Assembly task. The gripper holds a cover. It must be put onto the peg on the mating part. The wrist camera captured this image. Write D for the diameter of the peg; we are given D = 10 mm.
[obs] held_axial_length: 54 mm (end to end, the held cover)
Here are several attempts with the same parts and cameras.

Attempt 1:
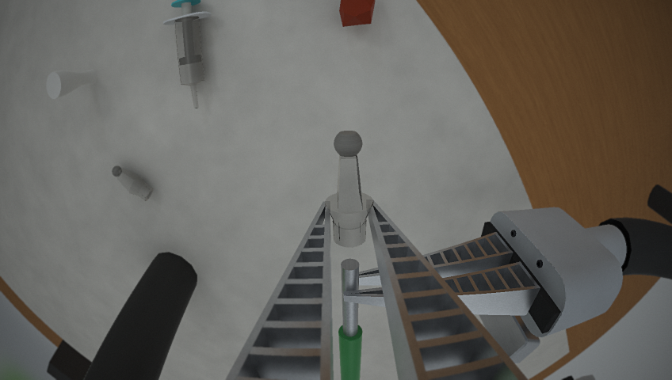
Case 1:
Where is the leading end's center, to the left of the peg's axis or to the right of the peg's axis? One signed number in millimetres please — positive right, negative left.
0.0

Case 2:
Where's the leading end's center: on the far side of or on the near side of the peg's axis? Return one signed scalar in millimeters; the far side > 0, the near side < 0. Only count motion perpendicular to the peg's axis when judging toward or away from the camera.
0.0

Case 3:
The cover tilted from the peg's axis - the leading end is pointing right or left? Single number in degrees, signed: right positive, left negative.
0
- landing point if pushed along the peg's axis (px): [350, 264]
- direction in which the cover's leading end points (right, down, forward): [0.04, 0.91, 0.42]

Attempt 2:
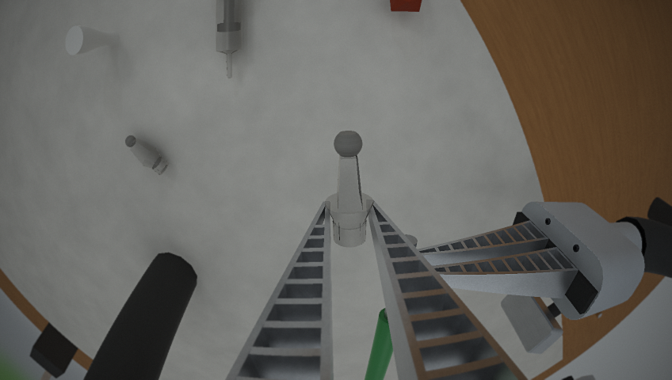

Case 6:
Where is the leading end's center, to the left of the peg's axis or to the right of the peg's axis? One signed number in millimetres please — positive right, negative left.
-30.1

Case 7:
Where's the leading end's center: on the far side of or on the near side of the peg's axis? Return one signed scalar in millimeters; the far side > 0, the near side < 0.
-6.4

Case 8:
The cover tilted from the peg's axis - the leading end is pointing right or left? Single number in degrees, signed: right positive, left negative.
4
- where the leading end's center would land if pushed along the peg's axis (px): [349, 239]
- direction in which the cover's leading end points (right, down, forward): [0.03, 0.90, 0.43]

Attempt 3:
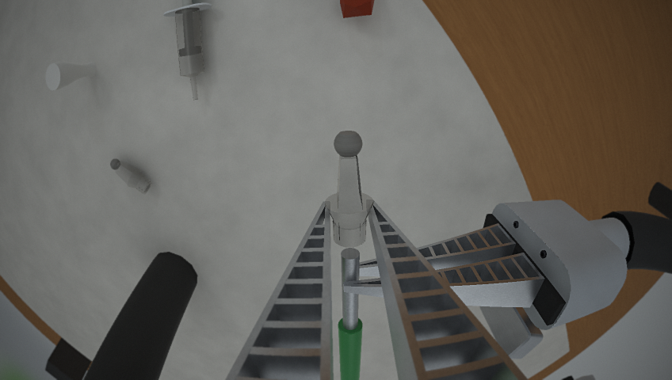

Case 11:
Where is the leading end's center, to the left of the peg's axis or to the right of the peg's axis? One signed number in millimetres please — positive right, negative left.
-0.2

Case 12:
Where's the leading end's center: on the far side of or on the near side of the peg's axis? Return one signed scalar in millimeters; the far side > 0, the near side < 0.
-0.2

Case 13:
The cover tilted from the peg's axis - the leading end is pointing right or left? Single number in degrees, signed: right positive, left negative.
0
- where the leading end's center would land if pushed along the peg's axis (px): [349, 253]
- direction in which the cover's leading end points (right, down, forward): [0.03, 0.90, 0.43]

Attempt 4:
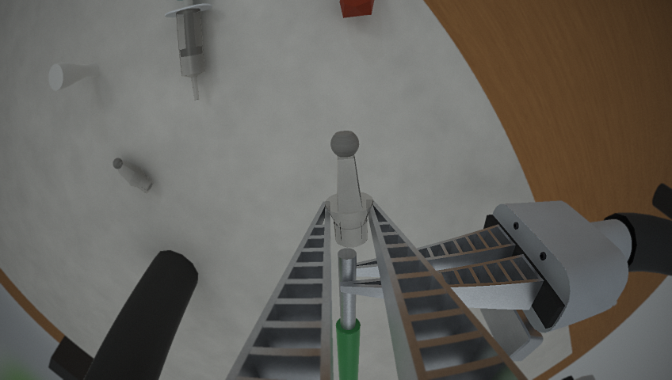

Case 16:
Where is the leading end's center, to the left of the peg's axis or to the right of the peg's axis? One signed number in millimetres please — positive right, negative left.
2.4

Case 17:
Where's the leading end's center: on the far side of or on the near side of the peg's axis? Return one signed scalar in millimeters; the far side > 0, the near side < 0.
0.0

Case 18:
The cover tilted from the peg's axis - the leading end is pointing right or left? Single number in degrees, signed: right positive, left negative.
3
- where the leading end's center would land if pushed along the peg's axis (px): [351, 253]
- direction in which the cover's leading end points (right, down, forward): [0.08, 0.90, 0.42]

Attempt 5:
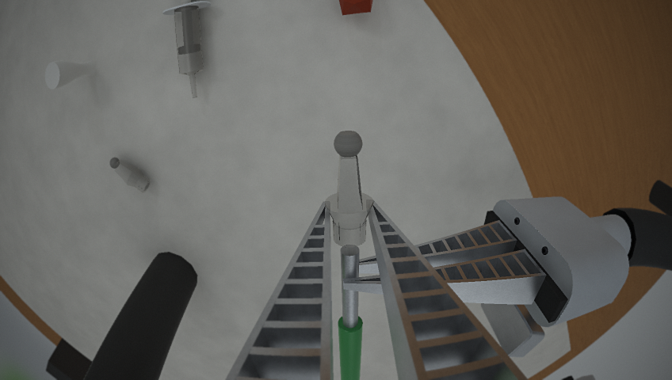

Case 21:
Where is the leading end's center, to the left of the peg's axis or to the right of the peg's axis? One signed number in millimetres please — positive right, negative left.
0.0

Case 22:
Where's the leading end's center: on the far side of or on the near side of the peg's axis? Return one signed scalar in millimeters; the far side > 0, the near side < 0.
0.0

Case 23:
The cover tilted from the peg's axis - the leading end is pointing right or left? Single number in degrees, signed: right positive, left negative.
0
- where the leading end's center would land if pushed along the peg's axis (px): [349, 250]
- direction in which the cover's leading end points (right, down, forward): [0.03, 0.90, 0.43]

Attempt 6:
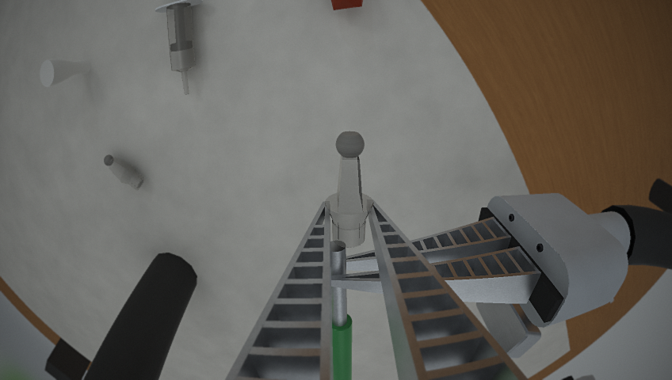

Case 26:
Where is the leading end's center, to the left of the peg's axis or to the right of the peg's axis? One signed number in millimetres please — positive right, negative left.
6.5

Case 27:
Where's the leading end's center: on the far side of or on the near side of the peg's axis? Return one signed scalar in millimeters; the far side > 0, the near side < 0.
1.9

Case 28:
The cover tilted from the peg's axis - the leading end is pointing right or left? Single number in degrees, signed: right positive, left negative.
-2
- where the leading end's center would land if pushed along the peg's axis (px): [348, 243]
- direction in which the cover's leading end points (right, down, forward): [0.01, 0.90, 0.44]
